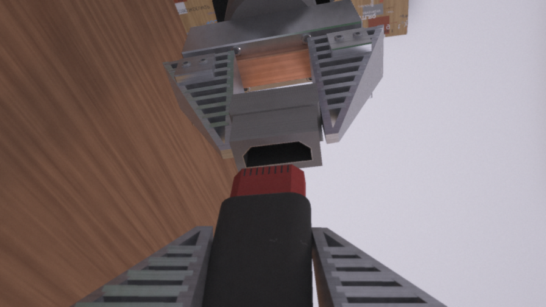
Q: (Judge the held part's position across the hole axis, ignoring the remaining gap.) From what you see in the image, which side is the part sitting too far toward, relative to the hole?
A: The left
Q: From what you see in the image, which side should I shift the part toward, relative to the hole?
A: The right
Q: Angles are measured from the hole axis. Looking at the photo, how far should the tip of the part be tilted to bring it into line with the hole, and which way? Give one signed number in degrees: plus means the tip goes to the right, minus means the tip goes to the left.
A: -3°
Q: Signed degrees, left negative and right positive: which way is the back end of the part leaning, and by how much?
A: -3°
